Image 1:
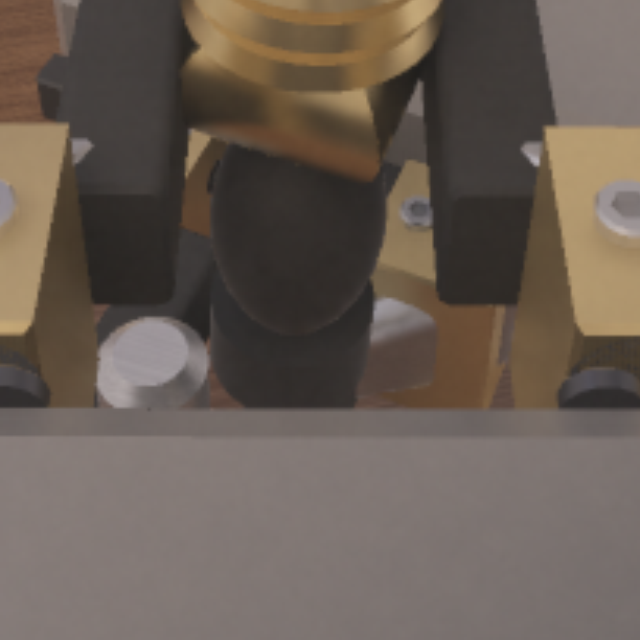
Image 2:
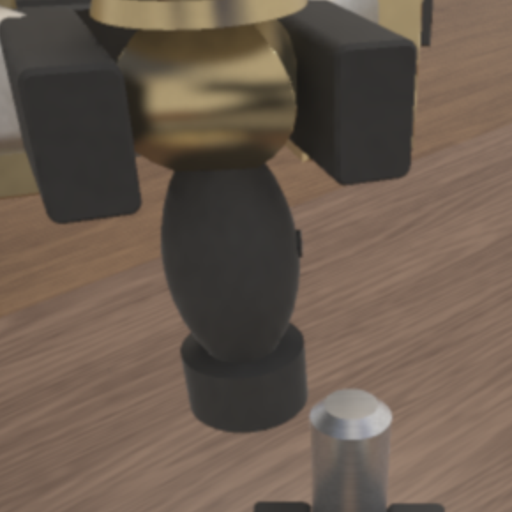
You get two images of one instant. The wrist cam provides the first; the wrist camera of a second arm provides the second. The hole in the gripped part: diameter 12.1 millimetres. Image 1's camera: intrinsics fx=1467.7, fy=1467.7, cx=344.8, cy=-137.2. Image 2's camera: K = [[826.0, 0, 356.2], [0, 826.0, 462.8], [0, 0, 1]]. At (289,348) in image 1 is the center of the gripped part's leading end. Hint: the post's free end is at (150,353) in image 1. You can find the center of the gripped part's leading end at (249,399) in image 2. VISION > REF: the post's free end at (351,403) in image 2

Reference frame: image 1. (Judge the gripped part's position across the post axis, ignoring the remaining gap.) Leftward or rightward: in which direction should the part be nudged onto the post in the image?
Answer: Leftward
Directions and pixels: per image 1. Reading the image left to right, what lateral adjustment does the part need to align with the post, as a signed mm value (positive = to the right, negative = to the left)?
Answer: -14 mm
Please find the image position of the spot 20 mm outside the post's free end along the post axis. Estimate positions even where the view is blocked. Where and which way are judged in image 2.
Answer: (353,273)
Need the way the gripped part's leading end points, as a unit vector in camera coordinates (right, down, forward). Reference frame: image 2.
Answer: [0.02, 0.77, 0.64]
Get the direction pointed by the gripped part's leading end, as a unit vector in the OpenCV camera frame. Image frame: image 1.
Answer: [-0.06, 0.80, 0.60]
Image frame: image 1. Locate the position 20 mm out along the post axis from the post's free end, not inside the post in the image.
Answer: (138,226)
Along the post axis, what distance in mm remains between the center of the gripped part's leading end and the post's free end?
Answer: 3 mm
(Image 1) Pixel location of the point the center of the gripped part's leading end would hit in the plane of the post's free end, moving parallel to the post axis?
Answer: (289,368)
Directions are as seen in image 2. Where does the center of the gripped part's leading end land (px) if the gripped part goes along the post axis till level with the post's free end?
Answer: (251,418)
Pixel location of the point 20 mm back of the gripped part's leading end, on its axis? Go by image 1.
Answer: (298,218)
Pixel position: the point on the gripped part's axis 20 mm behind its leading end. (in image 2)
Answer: (232,262)
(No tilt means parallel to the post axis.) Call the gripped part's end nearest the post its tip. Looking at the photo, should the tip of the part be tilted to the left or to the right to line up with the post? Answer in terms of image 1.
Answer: To the right.
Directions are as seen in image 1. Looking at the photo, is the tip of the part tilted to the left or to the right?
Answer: To the left.
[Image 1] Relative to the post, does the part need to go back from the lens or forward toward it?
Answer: Back from the lens, 3 mm.
